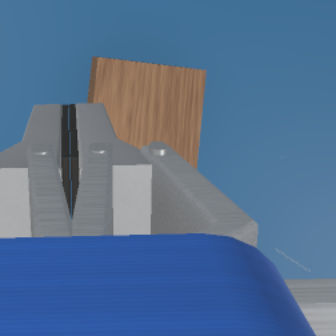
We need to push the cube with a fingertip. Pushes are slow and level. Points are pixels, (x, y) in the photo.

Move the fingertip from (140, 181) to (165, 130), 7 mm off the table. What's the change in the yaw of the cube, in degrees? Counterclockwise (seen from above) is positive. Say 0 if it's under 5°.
27
